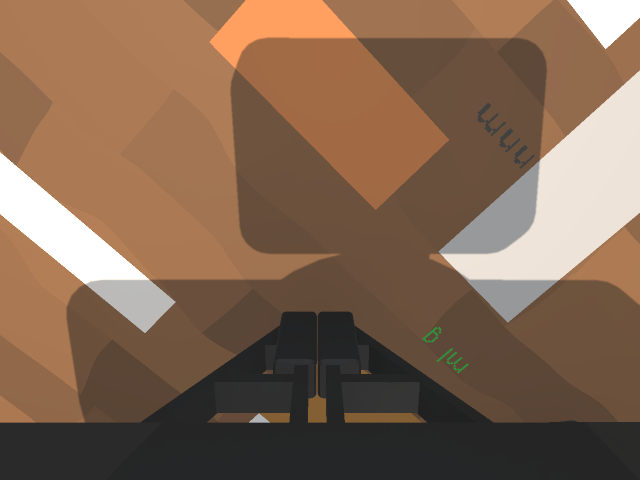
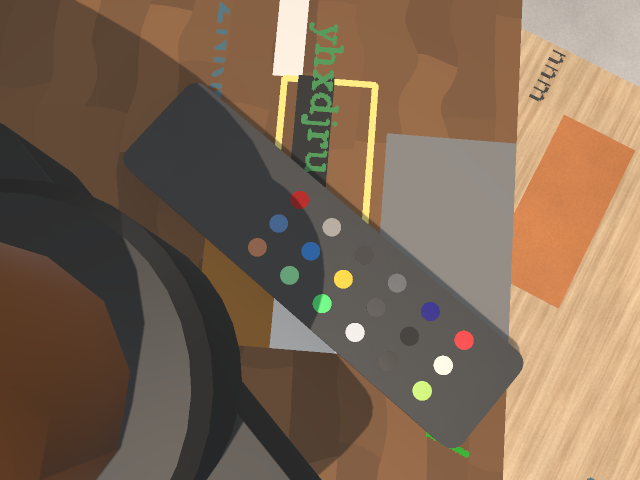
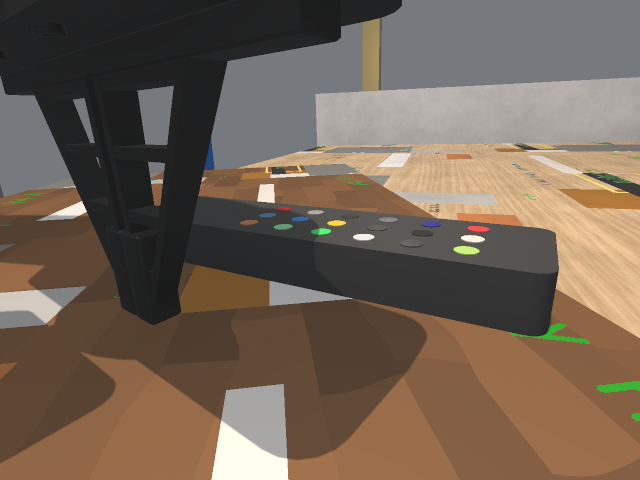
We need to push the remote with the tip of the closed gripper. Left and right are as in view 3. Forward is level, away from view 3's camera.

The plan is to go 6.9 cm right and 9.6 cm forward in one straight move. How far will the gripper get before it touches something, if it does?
About 3.7 cm
